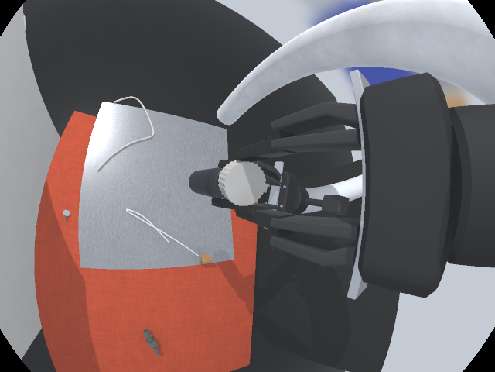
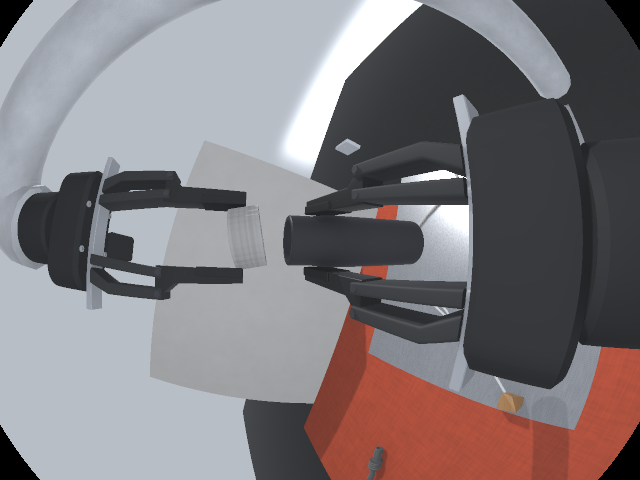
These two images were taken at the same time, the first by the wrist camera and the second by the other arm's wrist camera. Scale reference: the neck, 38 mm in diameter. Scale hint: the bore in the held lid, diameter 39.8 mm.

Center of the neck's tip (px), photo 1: (229, 183)
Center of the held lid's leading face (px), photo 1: (237, 180)
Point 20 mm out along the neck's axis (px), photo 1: (238, 184)
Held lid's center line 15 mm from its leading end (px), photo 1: (243, 183)
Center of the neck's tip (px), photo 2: (287, 240)
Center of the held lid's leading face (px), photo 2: (262, 235)
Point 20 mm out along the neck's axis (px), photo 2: (260, 239)
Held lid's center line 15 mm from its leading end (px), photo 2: (242, 238)
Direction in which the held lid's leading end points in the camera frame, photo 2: [0.96, -0.15, 0.22]
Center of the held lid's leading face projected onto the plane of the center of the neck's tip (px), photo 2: (287, 235)
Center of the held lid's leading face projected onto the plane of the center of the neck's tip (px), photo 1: (229, 180)
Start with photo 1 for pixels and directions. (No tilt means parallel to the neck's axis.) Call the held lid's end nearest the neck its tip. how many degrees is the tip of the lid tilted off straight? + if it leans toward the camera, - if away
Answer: -7.3°
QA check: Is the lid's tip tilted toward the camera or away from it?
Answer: The tip is tilted 7.3° away from the camera.
